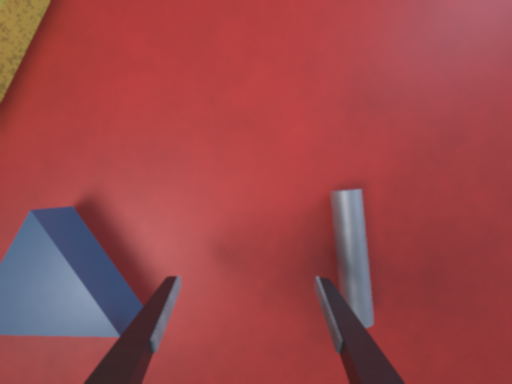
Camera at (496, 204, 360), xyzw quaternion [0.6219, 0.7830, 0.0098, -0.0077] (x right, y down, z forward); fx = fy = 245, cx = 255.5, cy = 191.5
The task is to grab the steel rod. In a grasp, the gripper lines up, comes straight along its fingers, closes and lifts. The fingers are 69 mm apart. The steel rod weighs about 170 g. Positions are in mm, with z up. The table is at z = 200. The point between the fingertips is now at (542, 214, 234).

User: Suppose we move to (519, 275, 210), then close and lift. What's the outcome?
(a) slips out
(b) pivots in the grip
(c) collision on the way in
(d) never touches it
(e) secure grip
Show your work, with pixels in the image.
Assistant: Open fingertips: (298, 252) and (408, 254)
Their height above the table: 10 mm
Way in: clear.
The fingers overlap it by 10 mm from their tips.
Width at the pads: 18 mm
Once gripped, the pads press on it about 10° from head-on.
Weight: about 170 g
Center of mass: (351, 255)
The pads can hold that.
Answer: e
